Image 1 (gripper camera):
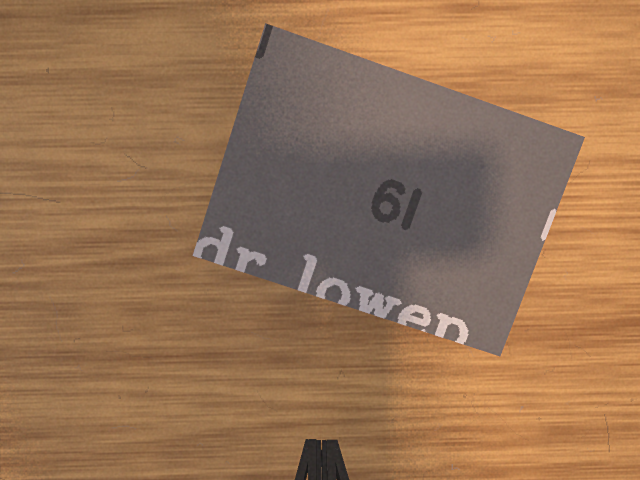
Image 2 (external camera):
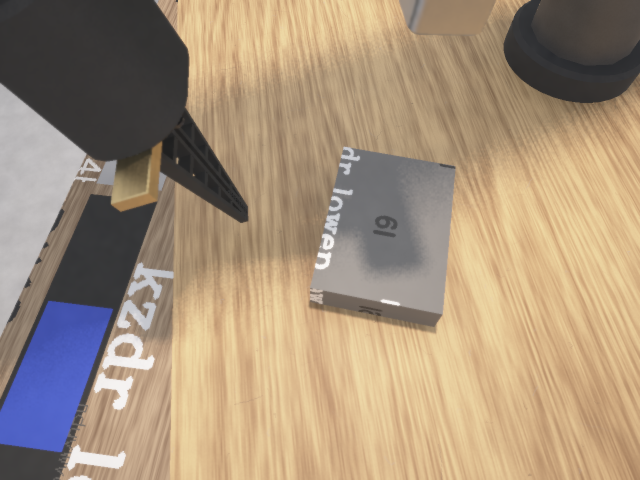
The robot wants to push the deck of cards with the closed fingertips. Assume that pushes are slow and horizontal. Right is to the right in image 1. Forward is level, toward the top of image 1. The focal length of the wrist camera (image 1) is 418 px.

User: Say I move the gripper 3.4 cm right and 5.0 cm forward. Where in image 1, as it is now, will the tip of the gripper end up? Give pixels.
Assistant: (439, 278)

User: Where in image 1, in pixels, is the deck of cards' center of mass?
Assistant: (382, 197)

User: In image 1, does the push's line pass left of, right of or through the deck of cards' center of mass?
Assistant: Right of it

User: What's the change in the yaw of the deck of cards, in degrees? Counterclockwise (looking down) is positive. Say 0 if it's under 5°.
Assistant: 16
